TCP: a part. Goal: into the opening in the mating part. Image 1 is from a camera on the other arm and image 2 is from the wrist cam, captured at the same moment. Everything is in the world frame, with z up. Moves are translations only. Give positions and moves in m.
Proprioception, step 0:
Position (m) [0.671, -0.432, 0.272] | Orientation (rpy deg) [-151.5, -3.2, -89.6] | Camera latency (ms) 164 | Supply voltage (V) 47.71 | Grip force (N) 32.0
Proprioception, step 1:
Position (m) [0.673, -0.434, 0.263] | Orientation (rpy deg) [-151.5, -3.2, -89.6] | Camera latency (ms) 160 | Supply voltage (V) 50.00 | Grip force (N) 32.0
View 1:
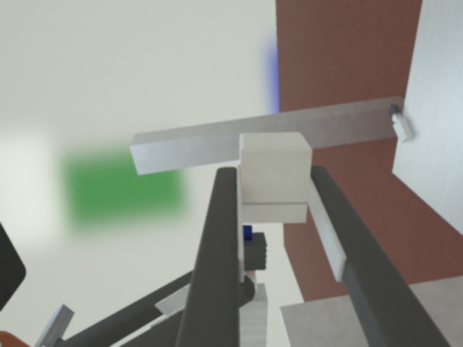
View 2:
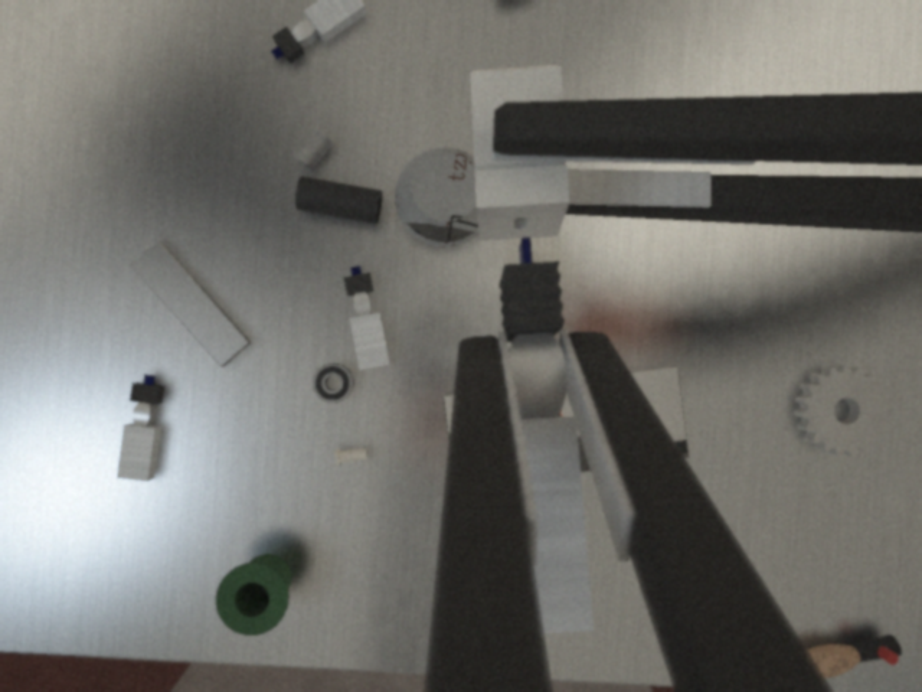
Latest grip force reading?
32.0 N
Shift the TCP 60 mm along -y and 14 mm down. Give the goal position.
[0.673, -0.494, 0.249]
